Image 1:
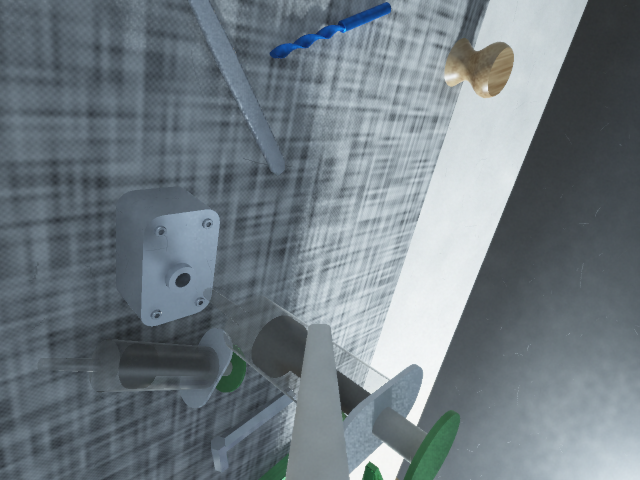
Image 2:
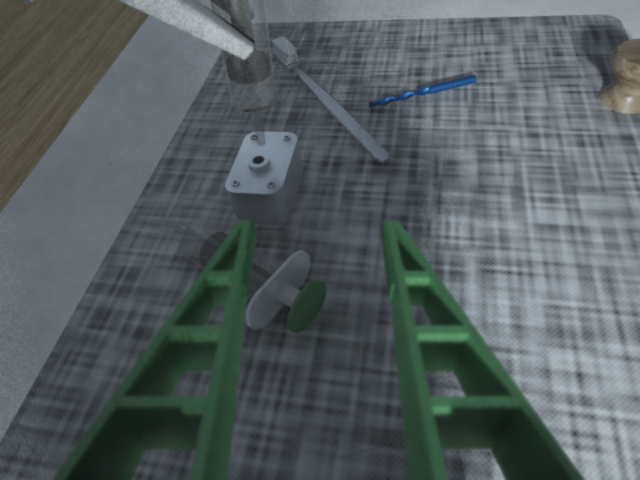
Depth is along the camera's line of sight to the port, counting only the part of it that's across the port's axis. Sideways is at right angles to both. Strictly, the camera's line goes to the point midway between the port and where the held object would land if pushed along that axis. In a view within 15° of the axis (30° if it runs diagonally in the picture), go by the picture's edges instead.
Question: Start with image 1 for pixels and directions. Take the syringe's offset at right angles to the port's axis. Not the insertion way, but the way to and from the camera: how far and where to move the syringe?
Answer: 2.6 mm closer to the camera

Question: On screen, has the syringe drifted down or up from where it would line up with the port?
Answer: Up

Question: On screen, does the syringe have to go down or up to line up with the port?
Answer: Down

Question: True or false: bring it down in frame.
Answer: True

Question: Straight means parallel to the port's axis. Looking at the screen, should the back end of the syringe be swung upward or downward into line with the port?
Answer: downward

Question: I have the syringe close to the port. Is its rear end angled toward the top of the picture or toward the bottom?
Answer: Top

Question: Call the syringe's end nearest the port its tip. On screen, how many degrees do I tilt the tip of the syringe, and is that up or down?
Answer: 5.2°, up
